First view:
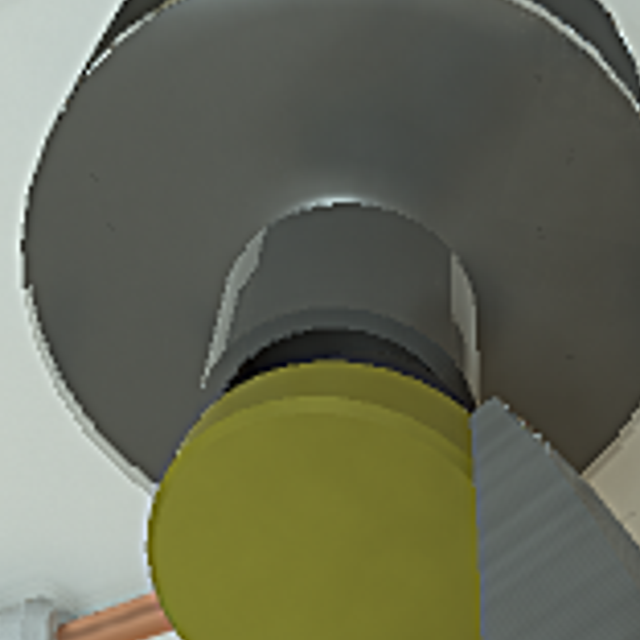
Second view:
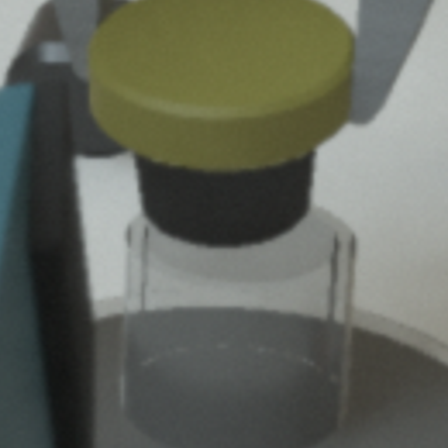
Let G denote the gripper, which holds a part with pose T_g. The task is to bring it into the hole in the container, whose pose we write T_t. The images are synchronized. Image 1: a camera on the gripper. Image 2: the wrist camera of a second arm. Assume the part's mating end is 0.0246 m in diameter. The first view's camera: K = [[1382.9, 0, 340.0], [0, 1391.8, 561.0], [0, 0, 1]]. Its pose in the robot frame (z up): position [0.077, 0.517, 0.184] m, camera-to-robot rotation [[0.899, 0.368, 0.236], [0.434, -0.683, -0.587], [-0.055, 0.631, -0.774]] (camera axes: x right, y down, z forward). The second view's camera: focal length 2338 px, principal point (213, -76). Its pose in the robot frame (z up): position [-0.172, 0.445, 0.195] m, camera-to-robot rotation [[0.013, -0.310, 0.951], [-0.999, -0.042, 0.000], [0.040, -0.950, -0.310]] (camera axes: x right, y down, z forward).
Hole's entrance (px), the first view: (337, 435)
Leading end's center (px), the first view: (371, 452)
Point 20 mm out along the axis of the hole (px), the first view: (325, 553)
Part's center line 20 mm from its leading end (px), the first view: (338, 555)
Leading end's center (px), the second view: (225, 199)
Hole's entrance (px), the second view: (241, 238)
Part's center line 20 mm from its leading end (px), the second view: (223, 67)
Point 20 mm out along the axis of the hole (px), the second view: (248, 96)
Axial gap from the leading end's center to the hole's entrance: 4.1 mm
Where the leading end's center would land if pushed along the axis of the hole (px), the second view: (224, 227)
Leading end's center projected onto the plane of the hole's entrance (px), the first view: (372, 430)
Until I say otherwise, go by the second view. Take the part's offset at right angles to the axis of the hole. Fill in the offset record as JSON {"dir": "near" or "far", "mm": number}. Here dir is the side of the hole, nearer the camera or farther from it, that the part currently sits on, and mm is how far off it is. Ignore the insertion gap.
{"dir": "far", "mm": 3.0}
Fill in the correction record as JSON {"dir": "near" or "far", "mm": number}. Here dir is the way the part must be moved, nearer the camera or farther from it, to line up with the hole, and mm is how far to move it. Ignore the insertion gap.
{"dir": "near", "mm": 3.0}
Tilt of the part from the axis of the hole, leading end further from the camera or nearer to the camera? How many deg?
Further, 8.9°
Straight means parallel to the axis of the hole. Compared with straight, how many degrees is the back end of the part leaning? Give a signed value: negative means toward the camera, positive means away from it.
-8.9°
